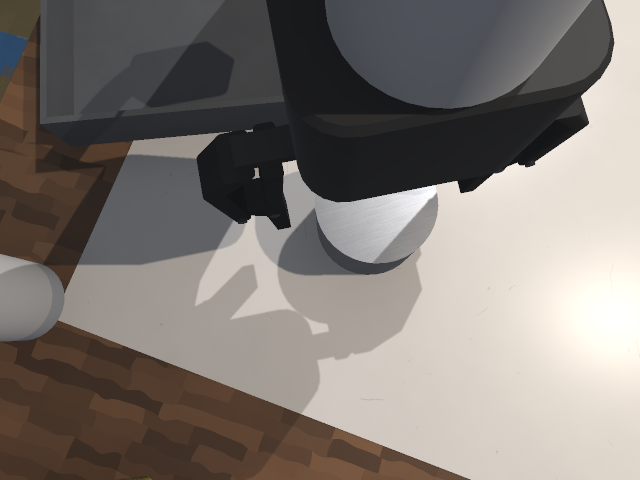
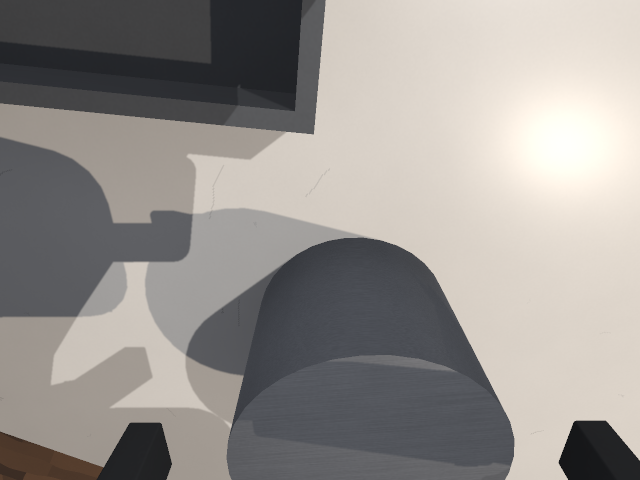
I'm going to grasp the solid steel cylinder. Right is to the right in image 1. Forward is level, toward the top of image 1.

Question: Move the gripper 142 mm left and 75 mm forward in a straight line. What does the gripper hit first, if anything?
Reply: The solid steel cylinder
